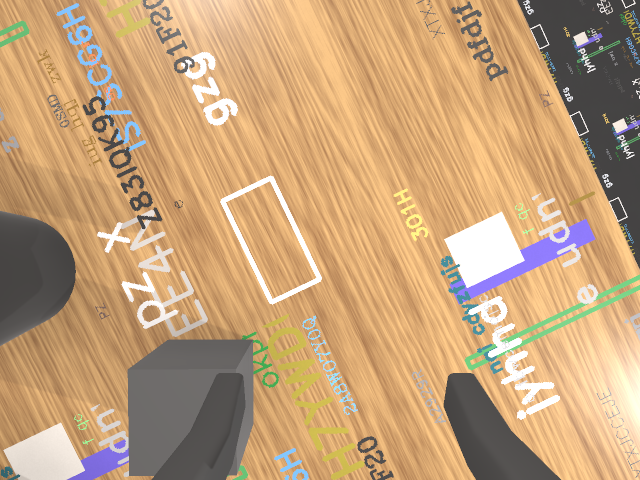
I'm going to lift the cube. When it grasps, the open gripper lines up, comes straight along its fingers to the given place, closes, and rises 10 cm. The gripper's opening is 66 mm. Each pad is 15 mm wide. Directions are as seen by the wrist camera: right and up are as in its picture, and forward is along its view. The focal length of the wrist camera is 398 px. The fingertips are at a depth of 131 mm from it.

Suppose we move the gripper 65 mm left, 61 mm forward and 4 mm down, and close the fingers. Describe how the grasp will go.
It's held firmly, and lifts cleanly.

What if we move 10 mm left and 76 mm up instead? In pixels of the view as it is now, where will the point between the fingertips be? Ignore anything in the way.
(314, 160)

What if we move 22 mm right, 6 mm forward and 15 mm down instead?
(407, 430)

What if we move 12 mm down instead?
(345, 427)

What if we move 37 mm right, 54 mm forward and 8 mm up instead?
(417, 330)

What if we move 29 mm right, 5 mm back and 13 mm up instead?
(437, 356)

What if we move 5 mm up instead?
(345, 375)

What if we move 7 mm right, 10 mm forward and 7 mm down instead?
(363, 399)
